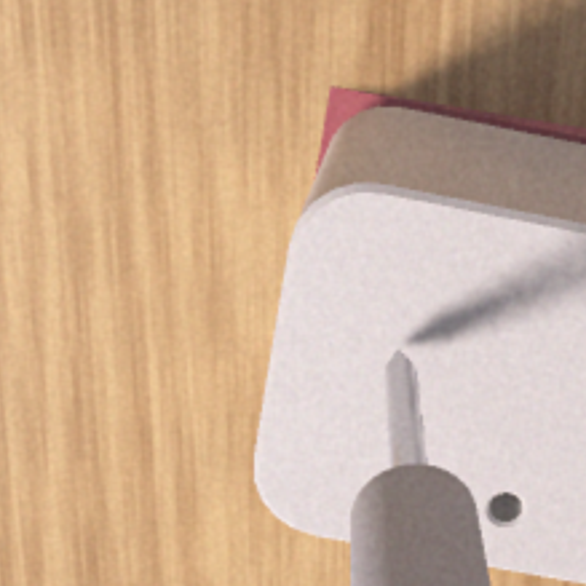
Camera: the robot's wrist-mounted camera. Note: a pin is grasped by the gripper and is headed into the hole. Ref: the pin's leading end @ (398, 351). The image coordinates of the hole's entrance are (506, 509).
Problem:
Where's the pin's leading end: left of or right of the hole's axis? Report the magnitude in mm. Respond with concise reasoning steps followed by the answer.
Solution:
Leading end at (398, 351), hole at (506, 509)
Gap along the axis ≈ 1.3 mm
Pushed straight in, it lands at (398, 347)
Its miss has a component of 106.9 px left
Scale that way ≈ 8.13 px/mm
Offset = 106.9 / 8.13 = 13.1 mm
Answer: 13.1 mm left

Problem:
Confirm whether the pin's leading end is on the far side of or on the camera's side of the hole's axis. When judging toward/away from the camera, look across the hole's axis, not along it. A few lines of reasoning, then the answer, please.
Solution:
Leading end at (398, 351), hole at (506, 509)
Gap along the axis ≈ 1.3 mm
Pushed straight in, it lands at (398, 347)
Its miss has a component of 162.1 px towards the camera
Scale that way ≈ 7.32 px/mm
Offset = 162.1 / 7.32 = 22.1 mm
Answer: Camera's side

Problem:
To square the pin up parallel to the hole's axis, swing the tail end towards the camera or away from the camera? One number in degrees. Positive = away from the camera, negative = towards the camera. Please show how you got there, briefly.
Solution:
Leading end at (398, 351)
30 mm back along its center line: (410, 486)
If it were straight, that would be at (385, 473)
The difference has a component of 14.2 px away from the camera
At about 9.24 px/mm, that's 14.2 / 9.24 = 1.5 mm
Its tail end leans asin(1.5 / 30) = 3° that way, so its leading end points towards the camera
Answer: -3

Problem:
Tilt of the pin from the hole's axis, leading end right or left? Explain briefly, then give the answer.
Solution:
Leading end at (398, 351)
30 mm back along its center line: (410, 486)
If it were straight, that would be at (385, 473)
The difference has a component of 25.5 px right
At about 10.42 px/mm, that's 25.5 / 10.42 = 2.4 mm
Its tail end leans asin(2.4 / 30) = 5° that way, so its leading end points left
Answer: Left
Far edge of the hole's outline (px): (505, 524)
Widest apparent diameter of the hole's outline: 34 px
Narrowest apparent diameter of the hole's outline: 29 px
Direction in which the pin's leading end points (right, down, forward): [-0.08, -0.40, 0.92]
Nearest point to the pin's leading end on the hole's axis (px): (506, 514)
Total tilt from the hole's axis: 6 degrees
